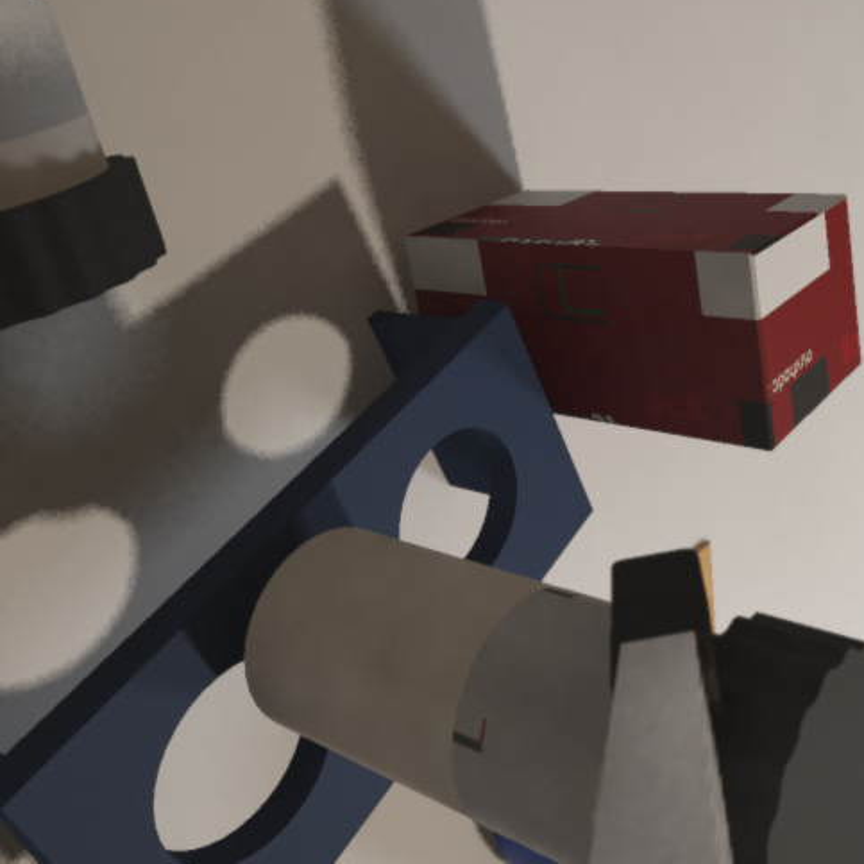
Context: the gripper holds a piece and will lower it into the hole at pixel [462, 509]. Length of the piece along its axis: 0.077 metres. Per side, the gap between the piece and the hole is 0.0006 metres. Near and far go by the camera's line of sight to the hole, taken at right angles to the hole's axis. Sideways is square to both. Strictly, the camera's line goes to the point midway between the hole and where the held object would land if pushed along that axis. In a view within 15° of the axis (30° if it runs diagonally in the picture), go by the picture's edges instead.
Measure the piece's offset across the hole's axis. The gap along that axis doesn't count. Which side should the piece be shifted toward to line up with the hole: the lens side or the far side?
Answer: the far side

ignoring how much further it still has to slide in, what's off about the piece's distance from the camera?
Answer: it's too close

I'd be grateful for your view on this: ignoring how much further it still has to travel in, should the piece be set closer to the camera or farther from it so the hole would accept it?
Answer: farther

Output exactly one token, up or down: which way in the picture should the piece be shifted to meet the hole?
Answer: up

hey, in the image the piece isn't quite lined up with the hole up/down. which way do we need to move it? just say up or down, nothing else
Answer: up
